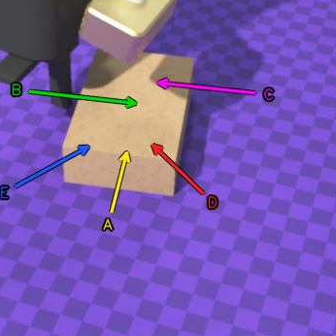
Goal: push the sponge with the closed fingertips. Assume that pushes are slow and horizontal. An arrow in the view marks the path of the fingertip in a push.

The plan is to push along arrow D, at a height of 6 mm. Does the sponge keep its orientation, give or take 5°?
No
